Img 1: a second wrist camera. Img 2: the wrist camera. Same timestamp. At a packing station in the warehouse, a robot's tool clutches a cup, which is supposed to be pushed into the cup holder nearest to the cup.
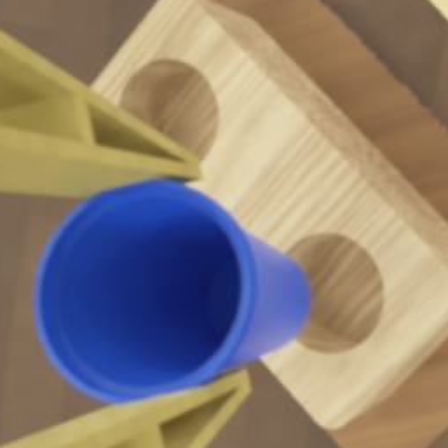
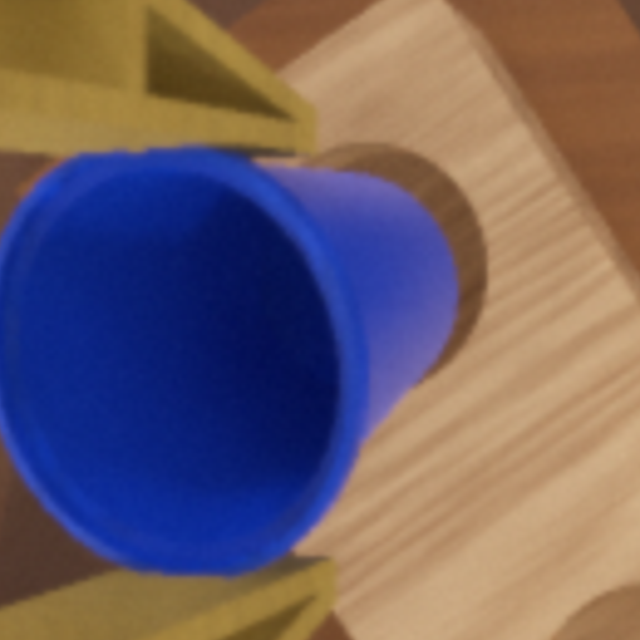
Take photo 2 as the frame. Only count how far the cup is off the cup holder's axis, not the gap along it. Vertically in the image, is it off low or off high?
Low
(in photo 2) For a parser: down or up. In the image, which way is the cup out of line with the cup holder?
down
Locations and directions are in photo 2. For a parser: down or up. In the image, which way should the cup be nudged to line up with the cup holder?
up
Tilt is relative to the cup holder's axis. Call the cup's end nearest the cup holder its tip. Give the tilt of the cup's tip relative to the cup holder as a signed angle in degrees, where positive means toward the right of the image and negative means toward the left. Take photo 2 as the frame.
+9.1°
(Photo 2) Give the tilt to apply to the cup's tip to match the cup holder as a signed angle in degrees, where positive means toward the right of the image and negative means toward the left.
-9.1°
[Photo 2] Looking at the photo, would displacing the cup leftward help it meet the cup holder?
Yes
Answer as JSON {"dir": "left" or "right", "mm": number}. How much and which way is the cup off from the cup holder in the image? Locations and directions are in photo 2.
{"dir": "right", "mm": 4.1}
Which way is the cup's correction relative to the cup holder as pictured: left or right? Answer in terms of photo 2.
Left
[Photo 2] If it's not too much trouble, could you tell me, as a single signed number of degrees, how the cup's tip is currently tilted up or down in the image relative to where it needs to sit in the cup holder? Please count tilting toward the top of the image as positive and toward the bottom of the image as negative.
+8.3°
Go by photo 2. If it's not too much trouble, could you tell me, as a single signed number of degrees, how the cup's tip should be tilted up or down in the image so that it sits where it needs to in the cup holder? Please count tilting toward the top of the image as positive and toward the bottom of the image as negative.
-8.3°
